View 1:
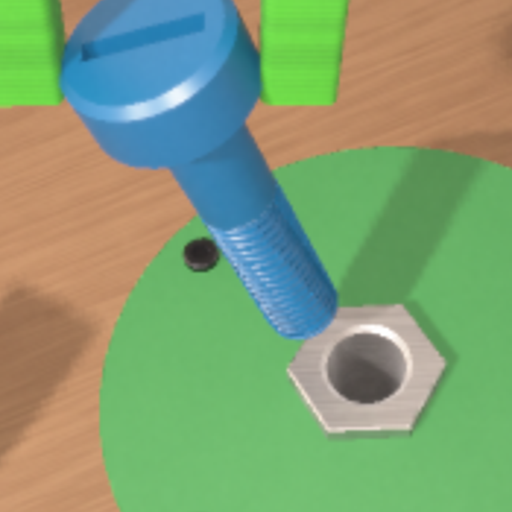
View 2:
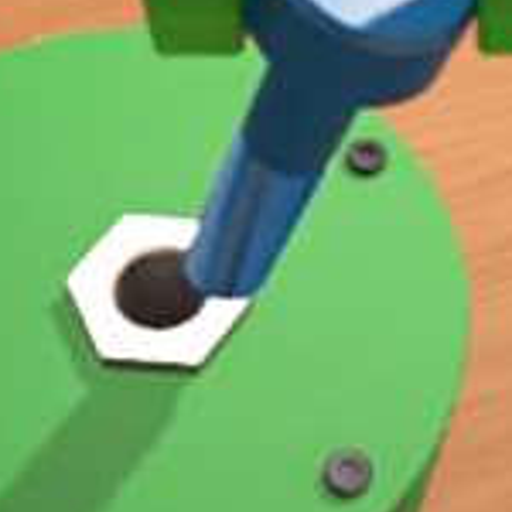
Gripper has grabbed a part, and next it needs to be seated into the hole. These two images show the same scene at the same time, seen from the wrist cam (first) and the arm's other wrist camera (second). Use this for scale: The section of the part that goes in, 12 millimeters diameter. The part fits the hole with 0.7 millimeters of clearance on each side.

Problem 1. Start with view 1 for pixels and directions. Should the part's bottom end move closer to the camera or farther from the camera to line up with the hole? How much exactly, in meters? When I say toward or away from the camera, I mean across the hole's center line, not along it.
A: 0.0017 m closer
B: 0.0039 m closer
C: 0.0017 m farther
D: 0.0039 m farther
B
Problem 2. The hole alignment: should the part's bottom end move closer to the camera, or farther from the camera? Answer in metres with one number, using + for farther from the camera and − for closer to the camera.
-0.0039
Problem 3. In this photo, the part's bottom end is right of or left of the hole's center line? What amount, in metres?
Left, 0.0095 m
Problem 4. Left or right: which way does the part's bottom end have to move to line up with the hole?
Right
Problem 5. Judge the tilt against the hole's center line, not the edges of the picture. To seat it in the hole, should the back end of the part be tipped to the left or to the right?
right
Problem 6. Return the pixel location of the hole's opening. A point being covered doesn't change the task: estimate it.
(366, 364)
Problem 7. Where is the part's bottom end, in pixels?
(303, 308)
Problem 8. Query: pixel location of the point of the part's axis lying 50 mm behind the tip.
(191, 119)
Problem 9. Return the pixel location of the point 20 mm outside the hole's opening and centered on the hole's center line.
(365, 305)
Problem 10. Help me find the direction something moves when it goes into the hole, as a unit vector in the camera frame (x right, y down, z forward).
[0.12, 0.57, 0.81]
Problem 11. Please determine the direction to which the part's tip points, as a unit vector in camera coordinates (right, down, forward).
[0.34, 0.55, 0.76]
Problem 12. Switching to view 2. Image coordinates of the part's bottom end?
(225, 266)
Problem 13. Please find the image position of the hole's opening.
(160, 286)
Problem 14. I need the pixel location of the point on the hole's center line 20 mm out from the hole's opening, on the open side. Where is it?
(155, 212)
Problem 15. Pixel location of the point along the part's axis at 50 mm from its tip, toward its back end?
(332, 49)
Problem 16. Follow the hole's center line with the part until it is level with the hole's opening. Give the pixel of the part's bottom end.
(224, 313)
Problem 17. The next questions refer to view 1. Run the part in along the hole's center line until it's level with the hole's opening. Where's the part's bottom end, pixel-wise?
(308, 348)
